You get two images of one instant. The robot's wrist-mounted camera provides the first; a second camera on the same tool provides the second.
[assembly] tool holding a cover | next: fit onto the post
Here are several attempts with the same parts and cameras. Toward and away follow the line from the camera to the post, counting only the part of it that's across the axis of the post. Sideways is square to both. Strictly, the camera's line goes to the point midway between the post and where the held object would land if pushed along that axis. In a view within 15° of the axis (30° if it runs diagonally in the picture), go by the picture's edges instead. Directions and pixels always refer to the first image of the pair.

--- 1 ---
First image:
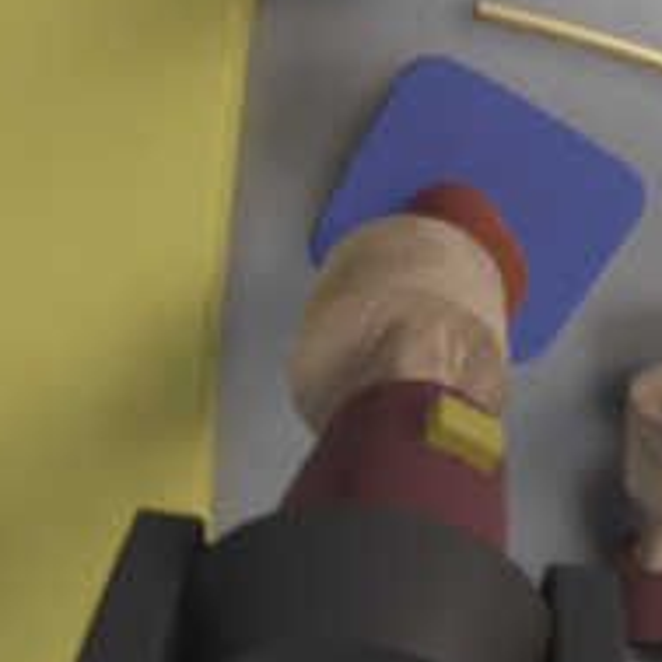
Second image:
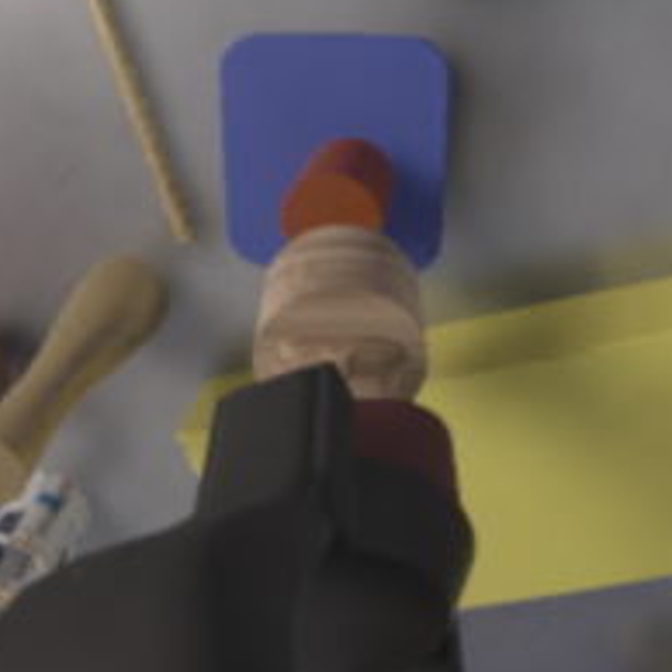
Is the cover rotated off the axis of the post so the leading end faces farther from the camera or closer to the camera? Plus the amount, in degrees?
2° closer

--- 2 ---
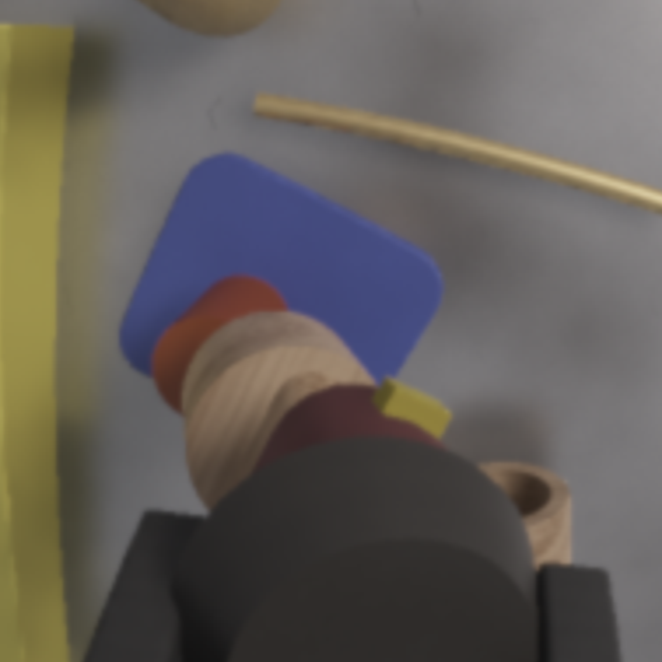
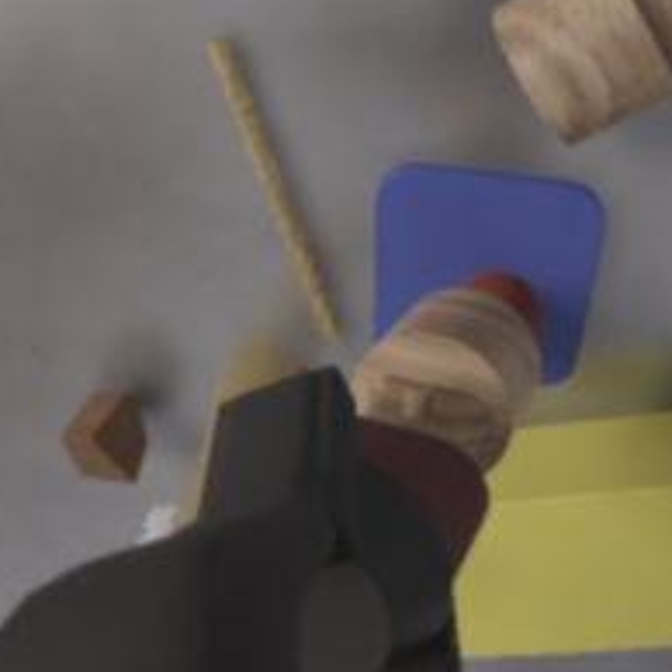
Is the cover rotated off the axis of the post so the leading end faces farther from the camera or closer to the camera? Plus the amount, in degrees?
13° farther

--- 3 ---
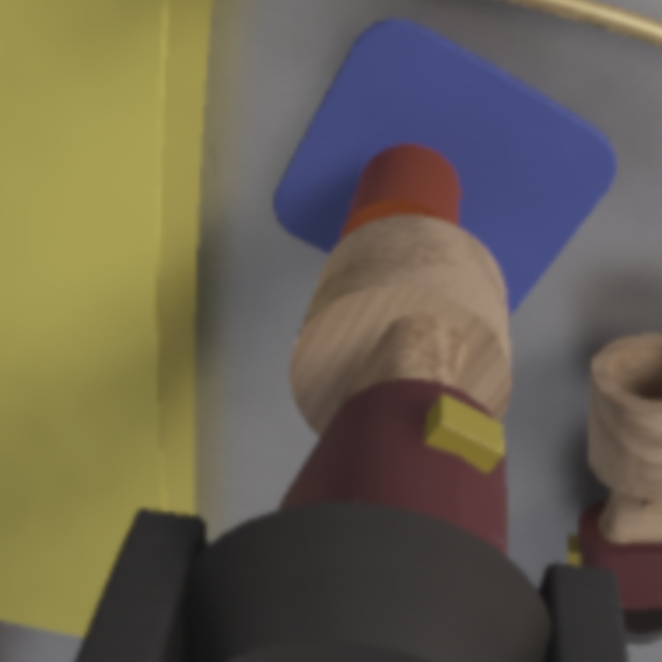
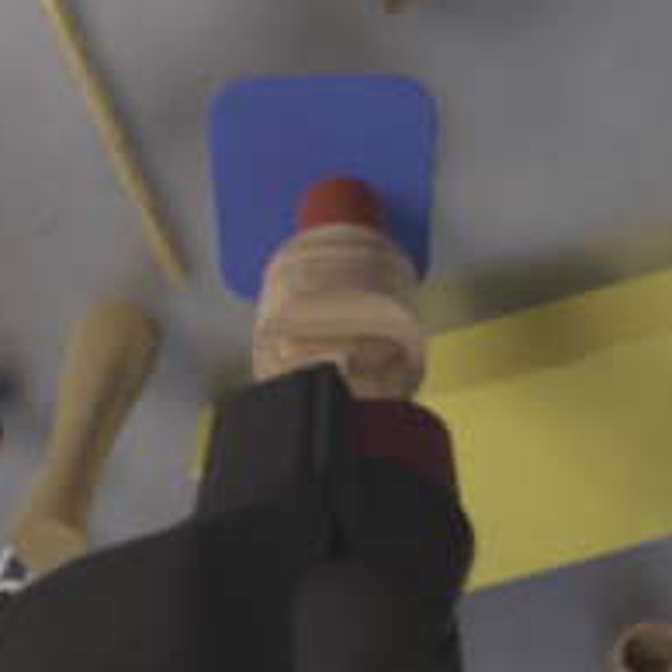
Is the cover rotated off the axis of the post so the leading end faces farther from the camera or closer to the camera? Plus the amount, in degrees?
2° farther

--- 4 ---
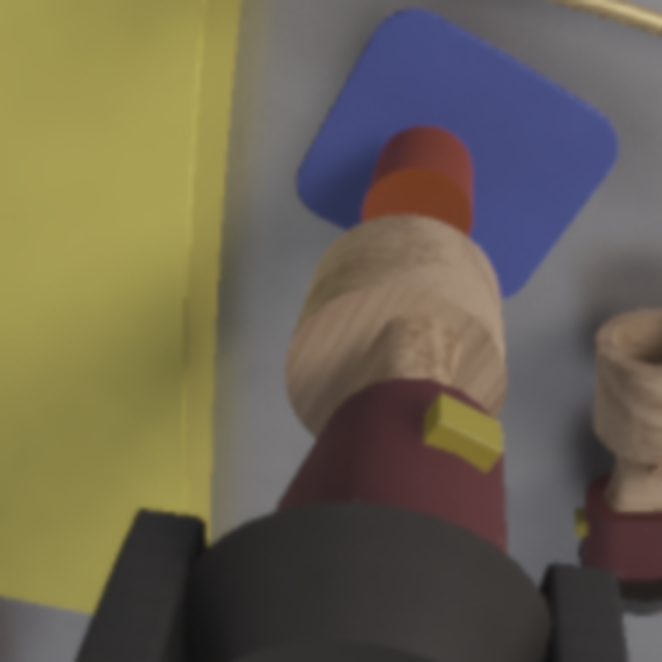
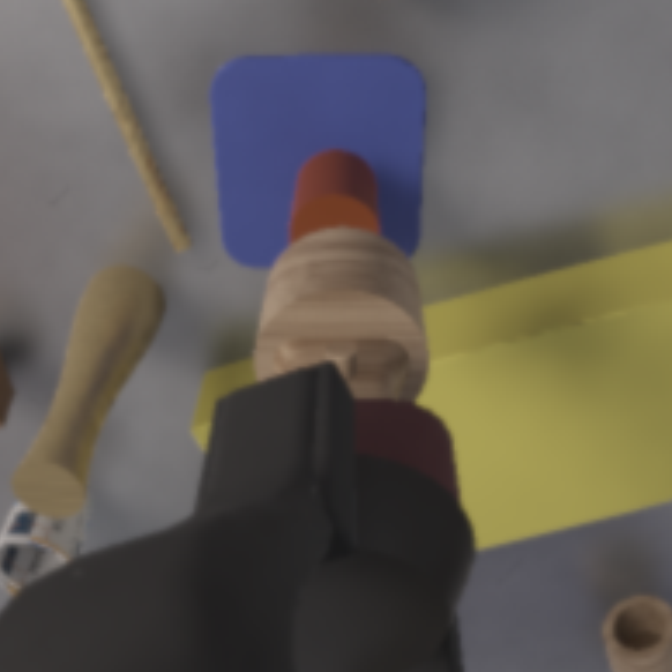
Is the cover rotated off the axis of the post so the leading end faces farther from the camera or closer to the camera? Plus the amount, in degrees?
0°
